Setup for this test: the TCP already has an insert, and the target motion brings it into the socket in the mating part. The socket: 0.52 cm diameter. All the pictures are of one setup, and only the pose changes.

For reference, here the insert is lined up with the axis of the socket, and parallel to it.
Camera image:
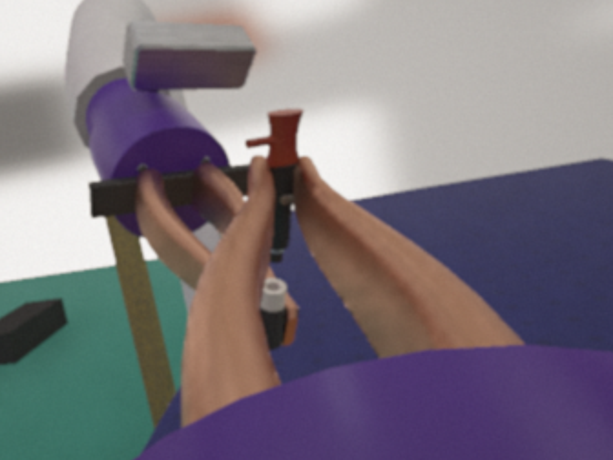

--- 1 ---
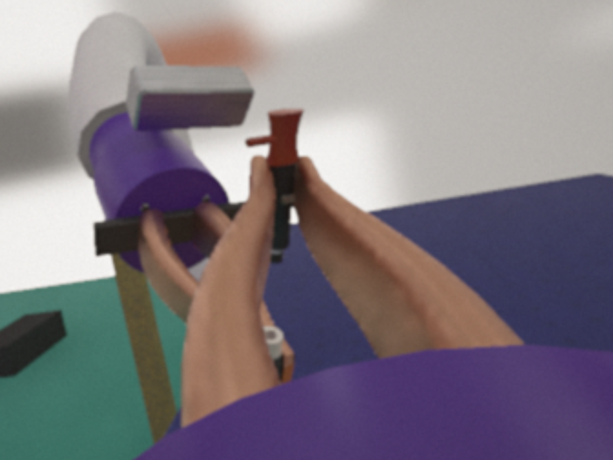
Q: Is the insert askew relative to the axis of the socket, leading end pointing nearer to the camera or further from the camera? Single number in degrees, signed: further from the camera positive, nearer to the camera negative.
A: 0
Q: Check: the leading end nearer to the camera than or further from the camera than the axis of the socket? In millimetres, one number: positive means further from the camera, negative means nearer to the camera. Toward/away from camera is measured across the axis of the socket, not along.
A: -1.4
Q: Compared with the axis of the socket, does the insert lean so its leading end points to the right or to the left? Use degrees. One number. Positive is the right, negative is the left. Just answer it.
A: 0
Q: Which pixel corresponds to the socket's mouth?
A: (270, 334)
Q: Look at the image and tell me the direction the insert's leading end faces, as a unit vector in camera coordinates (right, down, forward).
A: [-0.02, 0.93, 0.36]

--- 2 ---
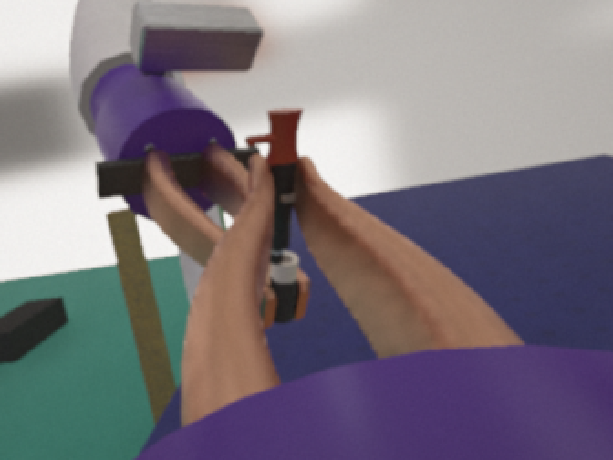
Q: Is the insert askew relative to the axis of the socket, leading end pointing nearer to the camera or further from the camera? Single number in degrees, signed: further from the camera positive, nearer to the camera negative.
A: -3
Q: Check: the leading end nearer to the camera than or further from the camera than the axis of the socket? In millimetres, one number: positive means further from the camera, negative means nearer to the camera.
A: -4.2
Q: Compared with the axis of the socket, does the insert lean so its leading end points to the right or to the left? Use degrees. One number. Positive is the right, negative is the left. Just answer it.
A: 0
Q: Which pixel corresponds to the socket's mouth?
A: (285, 258)
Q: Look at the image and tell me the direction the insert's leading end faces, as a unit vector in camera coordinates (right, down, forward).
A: [-0.02, 0.94, 0.33]

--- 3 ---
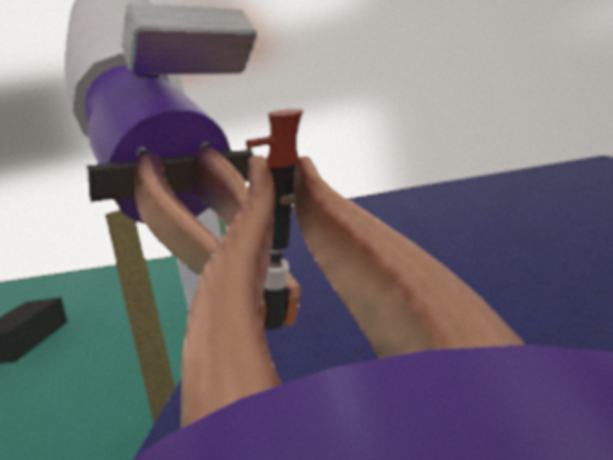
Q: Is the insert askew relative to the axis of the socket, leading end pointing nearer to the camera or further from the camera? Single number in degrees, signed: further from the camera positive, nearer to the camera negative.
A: 0
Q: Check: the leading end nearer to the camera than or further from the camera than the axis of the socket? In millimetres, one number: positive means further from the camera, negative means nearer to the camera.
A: 0.0
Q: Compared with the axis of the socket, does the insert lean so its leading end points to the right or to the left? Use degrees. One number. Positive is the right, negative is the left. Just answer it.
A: 0
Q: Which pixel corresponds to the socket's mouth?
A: (274, 263)
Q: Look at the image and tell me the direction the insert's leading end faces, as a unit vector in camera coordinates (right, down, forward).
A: [-0.03, 0.92, 0.38]

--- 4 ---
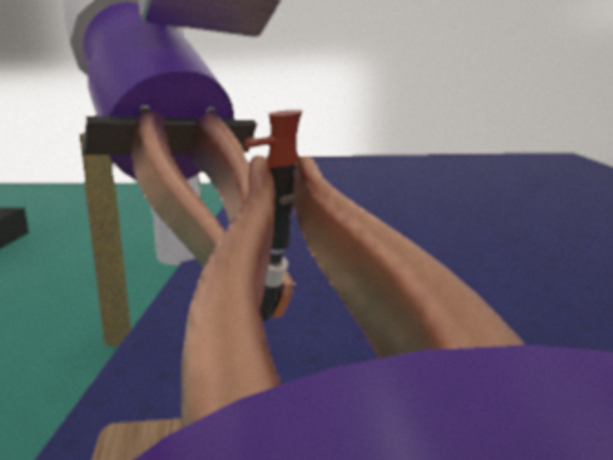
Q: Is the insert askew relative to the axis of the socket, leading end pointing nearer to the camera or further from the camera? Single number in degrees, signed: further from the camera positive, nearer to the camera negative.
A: -5
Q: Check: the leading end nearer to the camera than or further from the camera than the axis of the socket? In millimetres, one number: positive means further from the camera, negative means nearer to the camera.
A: -0.1
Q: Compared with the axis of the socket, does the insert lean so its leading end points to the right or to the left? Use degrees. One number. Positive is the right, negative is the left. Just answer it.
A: +11
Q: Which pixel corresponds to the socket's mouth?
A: (274, 261)
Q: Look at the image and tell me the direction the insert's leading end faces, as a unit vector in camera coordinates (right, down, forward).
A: [-0.02, 0.93, 0.38]

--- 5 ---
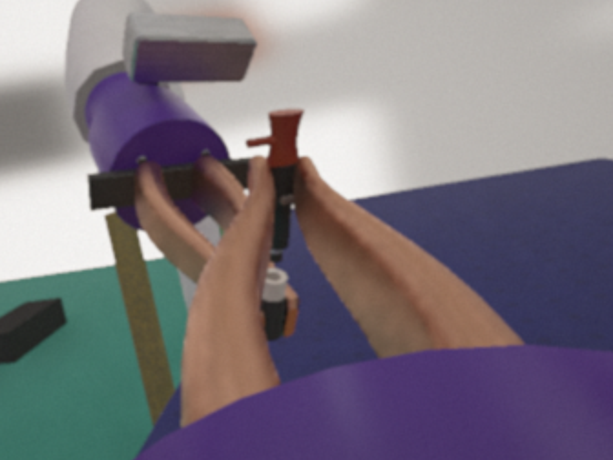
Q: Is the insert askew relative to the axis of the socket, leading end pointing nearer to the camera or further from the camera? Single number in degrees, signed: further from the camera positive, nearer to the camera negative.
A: 0
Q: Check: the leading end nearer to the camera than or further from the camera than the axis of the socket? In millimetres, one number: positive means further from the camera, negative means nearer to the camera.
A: +0.1
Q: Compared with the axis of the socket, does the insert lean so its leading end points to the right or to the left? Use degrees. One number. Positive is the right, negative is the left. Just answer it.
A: 0
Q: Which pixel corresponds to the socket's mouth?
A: (273, 276)
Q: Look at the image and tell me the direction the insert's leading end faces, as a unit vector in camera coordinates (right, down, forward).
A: [-0.03, 0.93, 0.38]

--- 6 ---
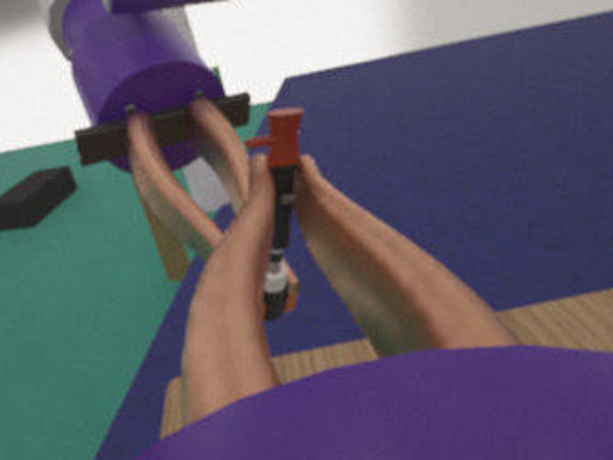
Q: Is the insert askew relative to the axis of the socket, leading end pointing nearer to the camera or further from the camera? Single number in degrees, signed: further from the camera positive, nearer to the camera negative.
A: -17
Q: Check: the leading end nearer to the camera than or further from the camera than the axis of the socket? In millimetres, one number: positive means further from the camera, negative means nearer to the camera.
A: +1.8
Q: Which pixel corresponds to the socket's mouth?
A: (273, 268)
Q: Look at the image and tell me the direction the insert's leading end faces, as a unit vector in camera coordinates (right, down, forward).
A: [-0.02, 0.93, 0.38]

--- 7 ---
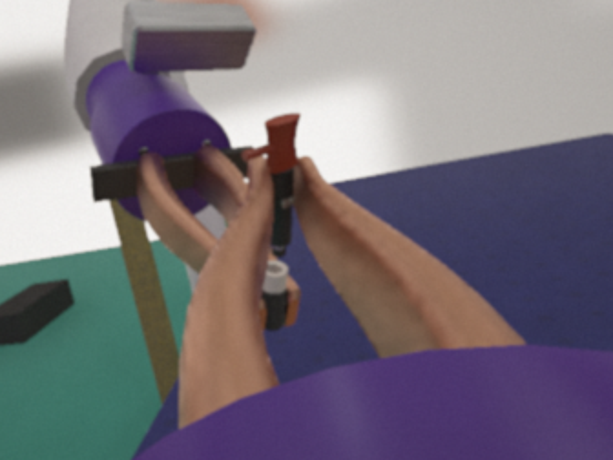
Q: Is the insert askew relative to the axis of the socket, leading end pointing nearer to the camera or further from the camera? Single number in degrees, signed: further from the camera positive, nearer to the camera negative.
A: +8
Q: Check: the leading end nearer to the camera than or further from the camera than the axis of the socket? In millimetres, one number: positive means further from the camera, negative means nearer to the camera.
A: +1.8
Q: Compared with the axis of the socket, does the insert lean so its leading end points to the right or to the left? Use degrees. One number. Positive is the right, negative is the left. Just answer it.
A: +2
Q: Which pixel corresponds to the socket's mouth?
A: (274, 268)
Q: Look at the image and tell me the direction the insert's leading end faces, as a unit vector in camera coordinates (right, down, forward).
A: [0.04, 0.85, 0.53]
